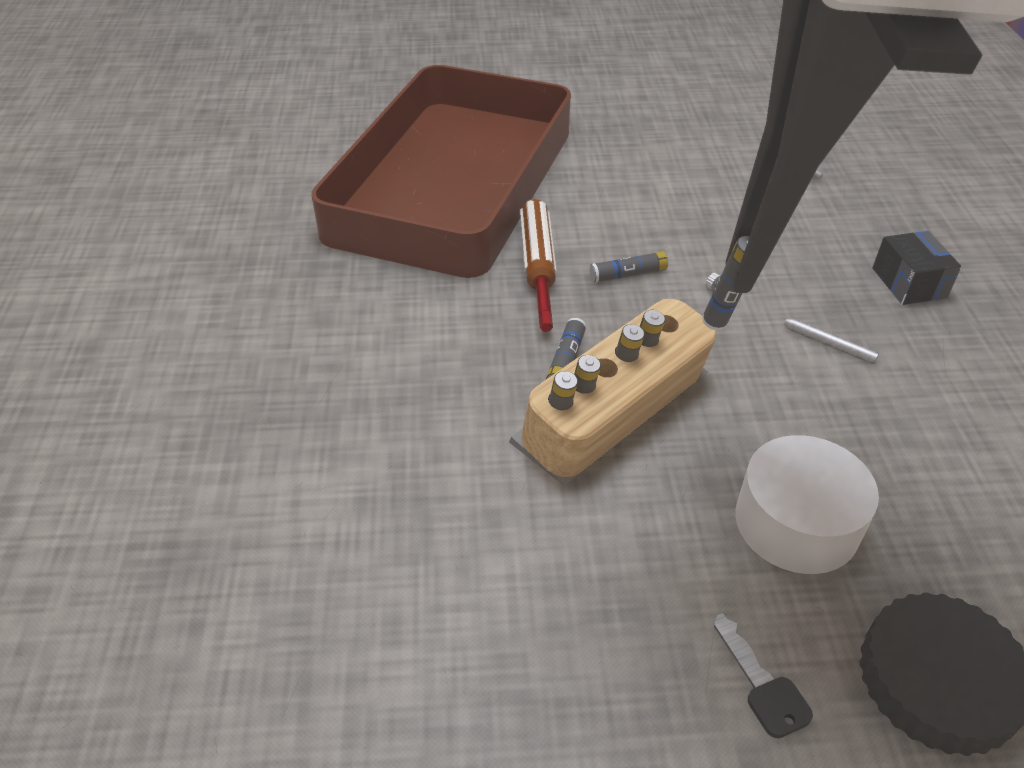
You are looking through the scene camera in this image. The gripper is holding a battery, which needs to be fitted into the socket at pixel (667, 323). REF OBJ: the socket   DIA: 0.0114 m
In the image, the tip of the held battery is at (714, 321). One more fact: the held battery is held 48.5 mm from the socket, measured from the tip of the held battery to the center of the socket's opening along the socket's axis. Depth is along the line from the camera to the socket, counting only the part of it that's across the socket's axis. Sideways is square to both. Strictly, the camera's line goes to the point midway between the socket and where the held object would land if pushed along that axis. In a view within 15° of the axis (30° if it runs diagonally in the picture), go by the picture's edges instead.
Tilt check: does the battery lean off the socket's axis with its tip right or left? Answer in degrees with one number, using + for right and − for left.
-2
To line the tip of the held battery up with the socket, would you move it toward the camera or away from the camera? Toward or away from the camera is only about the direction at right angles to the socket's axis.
Away
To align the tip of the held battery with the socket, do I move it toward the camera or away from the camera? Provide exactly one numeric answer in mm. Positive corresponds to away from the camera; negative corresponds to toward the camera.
+37.7
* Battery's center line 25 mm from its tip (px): (734, 279)
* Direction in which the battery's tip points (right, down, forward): [-0.13, 0.58, 0.80]
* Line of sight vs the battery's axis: 45 deg
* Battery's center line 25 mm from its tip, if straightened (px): (732, 278)
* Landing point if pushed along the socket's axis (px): (683, 392)
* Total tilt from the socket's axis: 2 deg
